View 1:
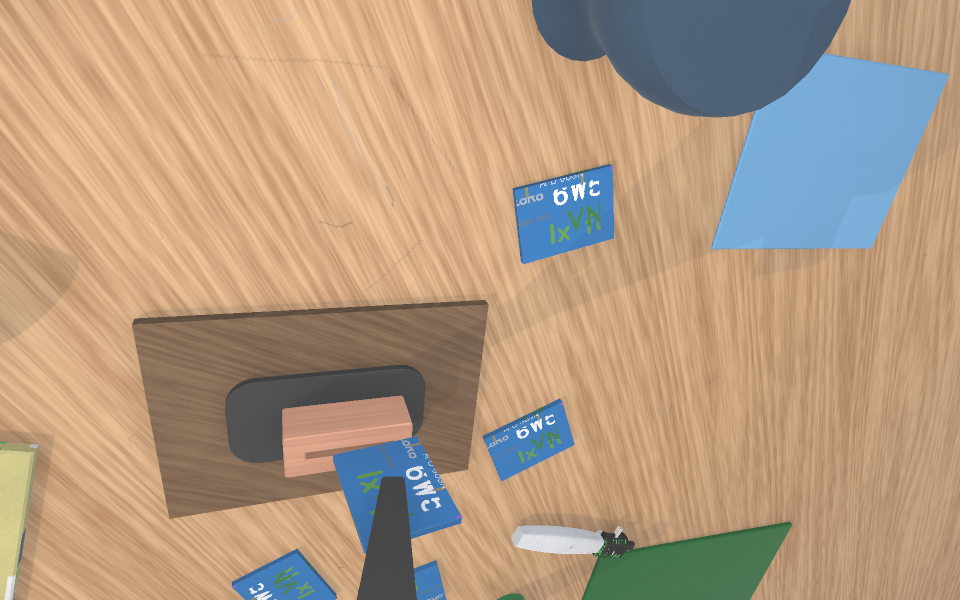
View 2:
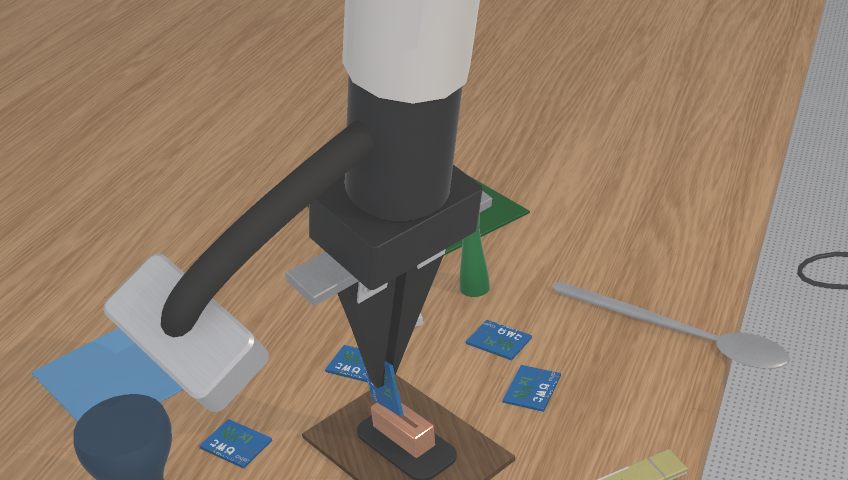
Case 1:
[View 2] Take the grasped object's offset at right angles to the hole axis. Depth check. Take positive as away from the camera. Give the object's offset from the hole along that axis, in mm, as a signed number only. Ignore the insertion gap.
+3.2

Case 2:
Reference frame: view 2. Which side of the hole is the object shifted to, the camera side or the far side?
The far side, 3.2 mm.

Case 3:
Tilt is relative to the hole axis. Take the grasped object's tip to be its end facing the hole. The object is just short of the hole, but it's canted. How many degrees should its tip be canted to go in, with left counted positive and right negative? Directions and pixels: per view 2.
+5°

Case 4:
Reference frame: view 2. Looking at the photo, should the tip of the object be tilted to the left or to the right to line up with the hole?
To the left.

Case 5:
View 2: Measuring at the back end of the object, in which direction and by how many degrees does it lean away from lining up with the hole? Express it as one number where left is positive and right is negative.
+5°

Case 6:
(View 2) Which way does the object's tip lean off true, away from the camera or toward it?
Toward

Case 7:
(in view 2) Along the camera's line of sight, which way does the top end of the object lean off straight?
Away from the camera

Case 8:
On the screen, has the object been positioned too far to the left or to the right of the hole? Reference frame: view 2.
It has been positioned too far to the left.

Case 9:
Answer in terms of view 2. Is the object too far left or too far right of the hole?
left
